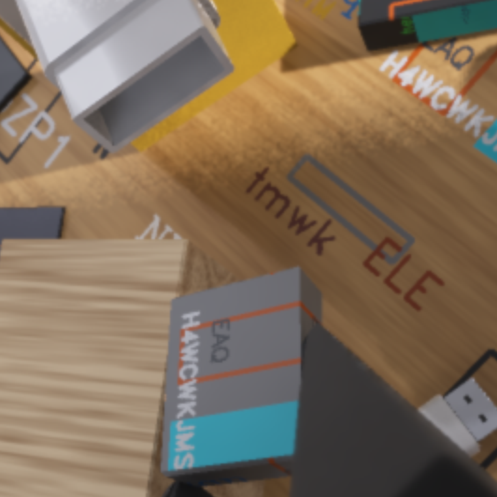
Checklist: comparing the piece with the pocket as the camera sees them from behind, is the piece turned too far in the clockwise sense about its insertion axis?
No
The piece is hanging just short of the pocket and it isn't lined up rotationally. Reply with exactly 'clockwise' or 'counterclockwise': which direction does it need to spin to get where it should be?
clockwise
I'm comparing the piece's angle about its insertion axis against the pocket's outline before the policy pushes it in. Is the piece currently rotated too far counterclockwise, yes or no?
Yes.
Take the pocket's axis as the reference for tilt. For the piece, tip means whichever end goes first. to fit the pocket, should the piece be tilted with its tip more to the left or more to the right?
left
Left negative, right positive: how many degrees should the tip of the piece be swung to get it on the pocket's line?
-22°
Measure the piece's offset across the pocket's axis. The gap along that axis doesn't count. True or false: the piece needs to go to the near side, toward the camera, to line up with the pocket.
True
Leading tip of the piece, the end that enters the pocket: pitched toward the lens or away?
Away
